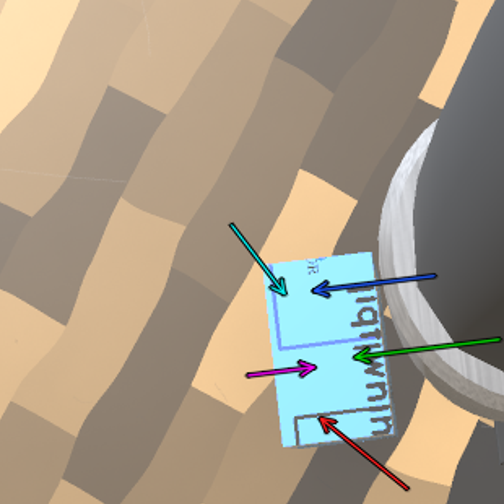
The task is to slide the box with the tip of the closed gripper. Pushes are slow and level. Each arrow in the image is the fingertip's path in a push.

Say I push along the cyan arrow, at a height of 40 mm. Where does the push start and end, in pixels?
From [231, 224] to [284, 293]

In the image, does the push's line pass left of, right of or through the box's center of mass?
Through it

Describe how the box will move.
It slides along with almost no turn.
